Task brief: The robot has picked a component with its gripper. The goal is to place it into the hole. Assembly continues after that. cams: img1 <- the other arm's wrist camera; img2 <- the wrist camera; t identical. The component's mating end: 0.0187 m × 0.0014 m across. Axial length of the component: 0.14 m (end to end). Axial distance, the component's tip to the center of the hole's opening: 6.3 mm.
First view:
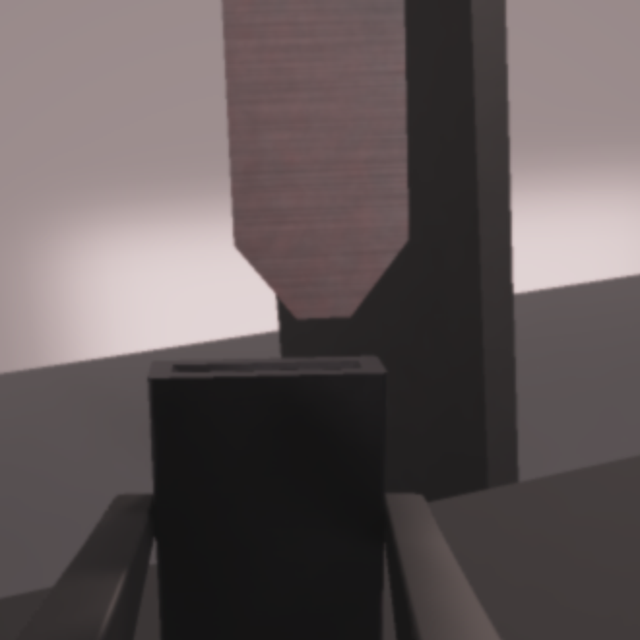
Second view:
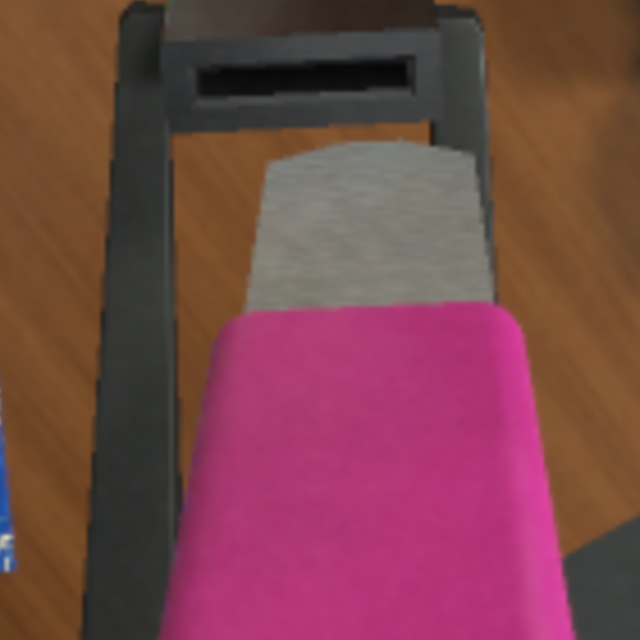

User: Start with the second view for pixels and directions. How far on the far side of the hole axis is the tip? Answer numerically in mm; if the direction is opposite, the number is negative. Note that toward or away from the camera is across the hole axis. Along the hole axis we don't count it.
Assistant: 4.4

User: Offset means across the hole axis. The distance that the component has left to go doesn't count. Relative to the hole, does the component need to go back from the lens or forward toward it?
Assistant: Forward toward the lens, 4.4 mm.

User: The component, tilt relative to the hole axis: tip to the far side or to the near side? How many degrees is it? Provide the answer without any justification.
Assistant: 6 degrees to the far side

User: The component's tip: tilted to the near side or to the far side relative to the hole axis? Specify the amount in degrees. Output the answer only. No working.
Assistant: 6 degrees to the far side

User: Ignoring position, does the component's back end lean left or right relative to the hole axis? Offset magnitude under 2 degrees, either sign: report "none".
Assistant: none

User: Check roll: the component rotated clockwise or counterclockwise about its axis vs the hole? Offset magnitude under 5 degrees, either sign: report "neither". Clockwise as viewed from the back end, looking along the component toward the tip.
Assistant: neither

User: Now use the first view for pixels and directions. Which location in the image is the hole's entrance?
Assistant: [266, 366]

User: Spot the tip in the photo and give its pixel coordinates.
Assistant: [323, 317]

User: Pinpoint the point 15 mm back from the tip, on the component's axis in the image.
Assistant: [318, 175]

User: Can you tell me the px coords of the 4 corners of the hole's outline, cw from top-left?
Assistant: [178, 366], [353, 362], [355, 367], [177, 371]

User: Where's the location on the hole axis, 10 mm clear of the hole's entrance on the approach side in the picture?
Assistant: [265, 278]

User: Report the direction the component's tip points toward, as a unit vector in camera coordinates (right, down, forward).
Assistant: [0.04, 0.98, 0.20]

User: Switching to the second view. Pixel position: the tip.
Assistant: [371, 145]

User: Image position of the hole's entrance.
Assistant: [302, 81]

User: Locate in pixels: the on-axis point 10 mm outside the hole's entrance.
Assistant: [303, 115]

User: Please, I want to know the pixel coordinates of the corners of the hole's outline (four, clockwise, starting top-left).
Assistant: [195, 73], [407, 62], [408, 90], [197, 101]

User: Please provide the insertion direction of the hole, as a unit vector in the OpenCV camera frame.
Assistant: [-0.06, -0.47, 0.88]

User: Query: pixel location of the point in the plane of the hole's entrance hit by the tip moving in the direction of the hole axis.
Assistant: [369, 123]

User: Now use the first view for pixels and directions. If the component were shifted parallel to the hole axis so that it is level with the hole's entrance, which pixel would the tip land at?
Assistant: [323, 374]
